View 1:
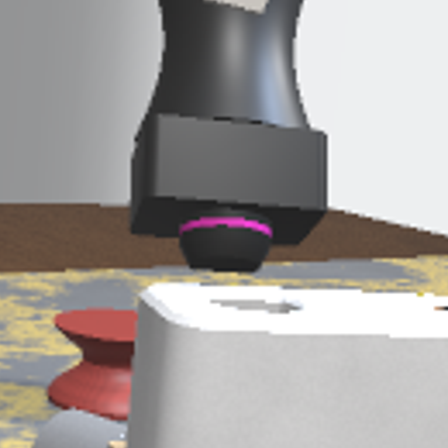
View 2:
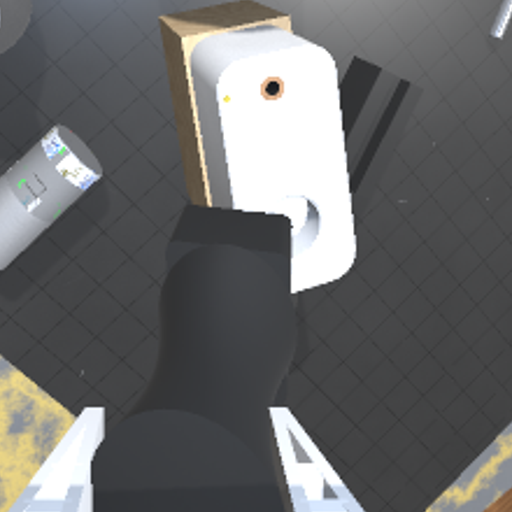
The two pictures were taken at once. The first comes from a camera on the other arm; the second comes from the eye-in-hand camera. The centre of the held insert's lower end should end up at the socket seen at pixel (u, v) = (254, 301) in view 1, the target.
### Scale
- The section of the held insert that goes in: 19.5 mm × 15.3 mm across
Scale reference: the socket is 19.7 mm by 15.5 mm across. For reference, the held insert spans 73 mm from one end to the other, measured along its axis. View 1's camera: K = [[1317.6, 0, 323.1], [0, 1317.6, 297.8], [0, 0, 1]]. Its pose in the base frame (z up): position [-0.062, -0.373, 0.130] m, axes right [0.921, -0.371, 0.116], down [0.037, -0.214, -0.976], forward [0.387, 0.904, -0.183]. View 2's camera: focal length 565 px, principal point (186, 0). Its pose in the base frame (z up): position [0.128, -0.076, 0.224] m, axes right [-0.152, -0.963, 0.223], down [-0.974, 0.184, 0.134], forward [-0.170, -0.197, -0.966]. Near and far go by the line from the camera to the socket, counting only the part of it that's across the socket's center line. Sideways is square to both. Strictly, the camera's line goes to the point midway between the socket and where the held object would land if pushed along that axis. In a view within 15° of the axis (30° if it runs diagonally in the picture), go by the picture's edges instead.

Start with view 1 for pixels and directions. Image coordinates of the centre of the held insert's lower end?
(224, 266)

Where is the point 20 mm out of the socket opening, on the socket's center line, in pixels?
(264, 203)

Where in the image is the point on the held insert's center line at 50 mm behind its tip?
(229, 50)

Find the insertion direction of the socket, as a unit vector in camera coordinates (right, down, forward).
[-0.12, 0.98, 0.18]

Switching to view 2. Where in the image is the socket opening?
(291, 229)

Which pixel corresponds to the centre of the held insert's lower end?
(240, 256)

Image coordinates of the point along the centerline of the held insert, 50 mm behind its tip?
(209, 401)

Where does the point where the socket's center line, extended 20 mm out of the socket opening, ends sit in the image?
(322, 269)

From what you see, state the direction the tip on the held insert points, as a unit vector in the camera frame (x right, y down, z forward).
[0.22, -0.14, 0.97]

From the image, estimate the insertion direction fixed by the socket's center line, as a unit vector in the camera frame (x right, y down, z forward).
[-0.22, -0.13, 0.97]

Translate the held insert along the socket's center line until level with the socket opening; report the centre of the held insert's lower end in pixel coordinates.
(236, 249)

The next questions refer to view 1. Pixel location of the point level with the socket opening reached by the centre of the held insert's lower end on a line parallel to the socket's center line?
(222, 283)

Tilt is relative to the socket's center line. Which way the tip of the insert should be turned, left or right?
It should be turned to the left.

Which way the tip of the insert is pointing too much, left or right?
It points too much to the right.

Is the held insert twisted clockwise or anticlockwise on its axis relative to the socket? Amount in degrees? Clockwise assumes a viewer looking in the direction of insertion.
clockwise, 8.7°

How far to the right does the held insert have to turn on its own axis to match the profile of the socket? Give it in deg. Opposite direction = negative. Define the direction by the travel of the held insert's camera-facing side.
8.7

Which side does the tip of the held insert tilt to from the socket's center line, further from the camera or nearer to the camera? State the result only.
nearer

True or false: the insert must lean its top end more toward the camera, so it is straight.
True

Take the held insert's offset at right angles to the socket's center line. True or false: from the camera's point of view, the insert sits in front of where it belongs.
False

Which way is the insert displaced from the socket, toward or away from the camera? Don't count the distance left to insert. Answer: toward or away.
away

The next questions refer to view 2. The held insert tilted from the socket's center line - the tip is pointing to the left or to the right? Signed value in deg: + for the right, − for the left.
21.6

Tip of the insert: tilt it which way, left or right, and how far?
21.6° to the left
